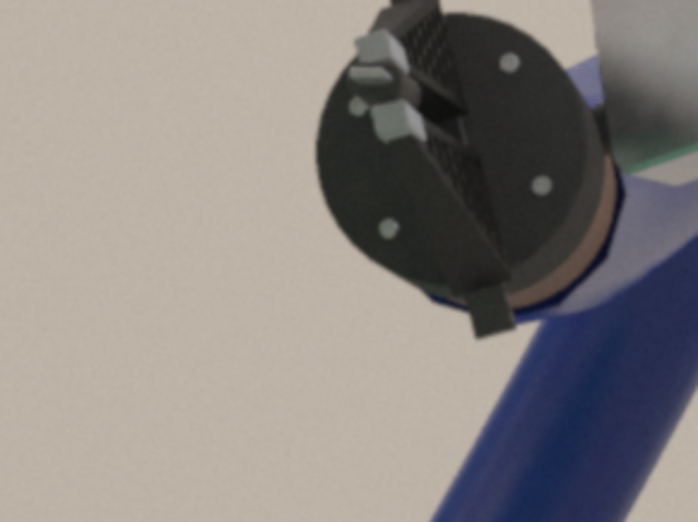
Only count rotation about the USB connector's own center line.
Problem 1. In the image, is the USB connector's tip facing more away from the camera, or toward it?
toward

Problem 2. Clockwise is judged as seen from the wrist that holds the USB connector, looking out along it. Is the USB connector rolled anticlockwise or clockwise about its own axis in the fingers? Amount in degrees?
anticlockwise, 18°
